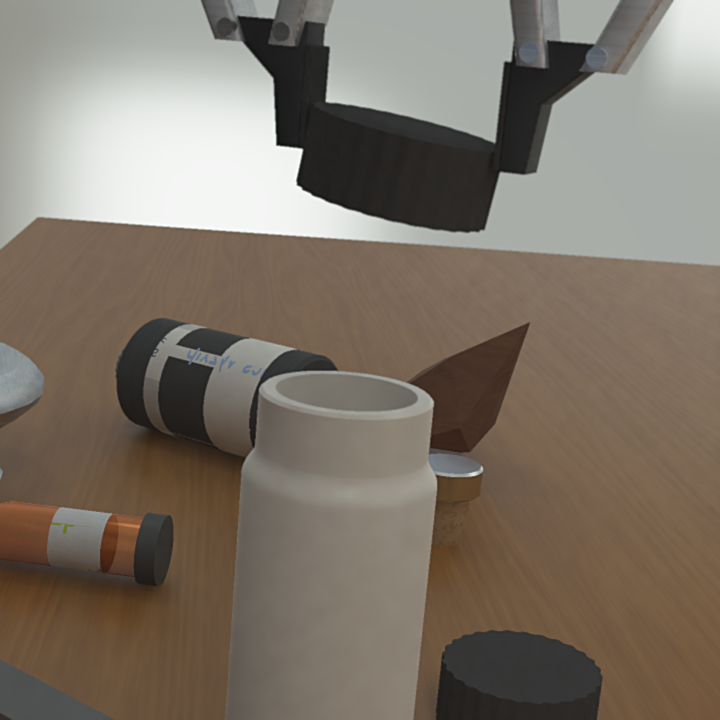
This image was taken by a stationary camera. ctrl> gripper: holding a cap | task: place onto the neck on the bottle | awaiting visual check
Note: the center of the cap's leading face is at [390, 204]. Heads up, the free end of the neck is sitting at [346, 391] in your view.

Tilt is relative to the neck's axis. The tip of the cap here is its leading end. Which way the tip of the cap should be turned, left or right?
It should be turned to the right.

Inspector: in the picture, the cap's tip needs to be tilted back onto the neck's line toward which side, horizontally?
Right

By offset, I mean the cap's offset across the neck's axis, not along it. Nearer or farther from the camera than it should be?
farther

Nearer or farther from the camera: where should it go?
nearer

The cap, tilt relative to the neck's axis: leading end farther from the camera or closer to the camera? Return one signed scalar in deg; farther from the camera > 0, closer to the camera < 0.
3

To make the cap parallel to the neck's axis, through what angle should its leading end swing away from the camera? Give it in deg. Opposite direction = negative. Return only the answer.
-3
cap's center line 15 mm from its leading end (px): [405, 143]
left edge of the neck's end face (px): [263, 384]
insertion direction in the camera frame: [-0.08, 0.97, 0.23]
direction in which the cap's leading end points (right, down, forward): [-0.23, 0.93, 0.28]
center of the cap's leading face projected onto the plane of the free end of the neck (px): [375, 375]
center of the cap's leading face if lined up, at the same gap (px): [362, 210]
